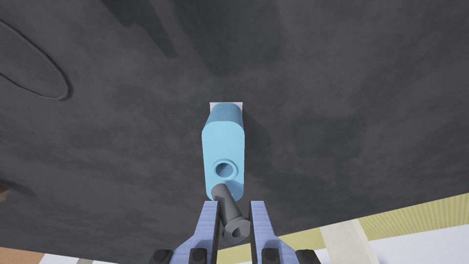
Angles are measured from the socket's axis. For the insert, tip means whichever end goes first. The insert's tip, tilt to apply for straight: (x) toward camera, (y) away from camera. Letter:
x

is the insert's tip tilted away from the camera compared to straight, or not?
yes

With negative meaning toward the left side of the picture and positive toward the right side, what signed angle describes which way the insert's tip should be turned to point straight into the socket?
+21.6°

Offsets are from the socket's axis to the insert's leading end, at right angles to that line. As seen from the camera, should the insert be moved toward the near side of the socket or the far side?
near

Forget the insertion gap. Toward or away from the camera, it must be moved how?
Toward the camera

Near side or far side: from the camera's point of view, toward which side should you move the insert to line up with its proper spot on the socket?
Near side

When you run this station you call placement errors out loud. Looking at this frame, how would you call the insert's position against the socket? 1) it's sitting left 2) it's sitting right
1

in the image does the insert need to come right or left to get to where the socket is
right
